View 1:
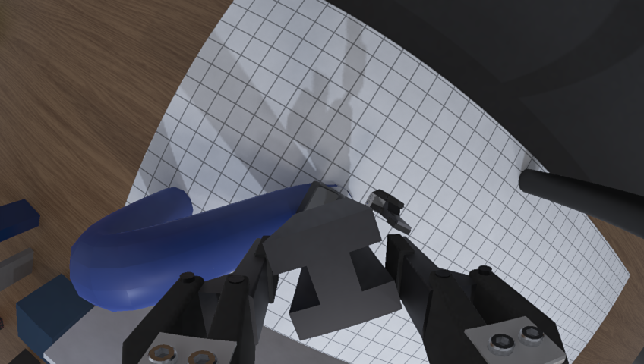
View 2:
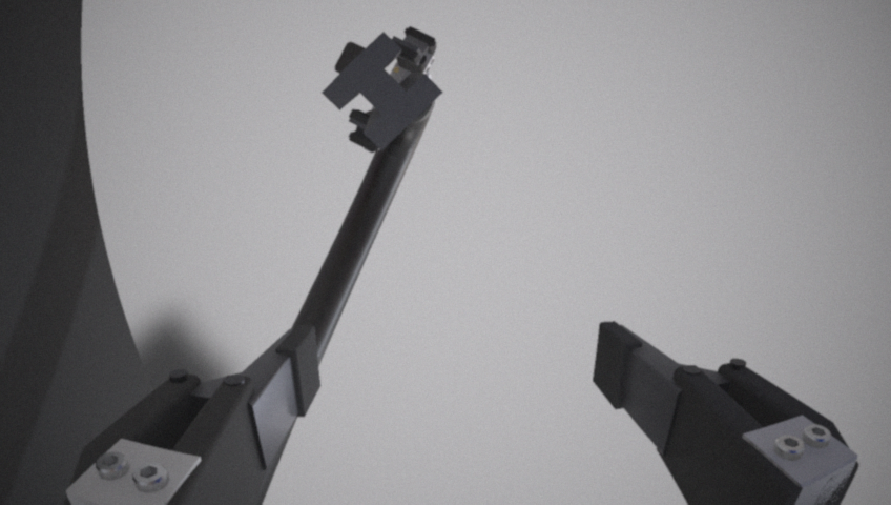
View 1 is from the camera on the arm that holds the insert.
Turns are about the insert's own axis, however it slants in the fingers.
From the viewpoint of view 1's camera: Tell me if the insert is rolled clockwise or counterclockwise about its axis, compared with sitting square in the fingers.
Counterclockwise
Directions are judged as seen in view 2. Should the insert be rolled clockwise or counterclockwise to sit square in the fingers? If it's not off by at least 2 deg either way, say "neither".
Counterclockwise
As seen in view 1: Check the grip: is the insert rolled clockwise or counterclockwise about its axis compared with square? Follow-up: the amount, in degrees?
Counterclockwise, 18 deg
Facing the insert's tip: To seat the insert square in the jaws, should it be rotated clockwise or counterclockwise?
Counterclockwise
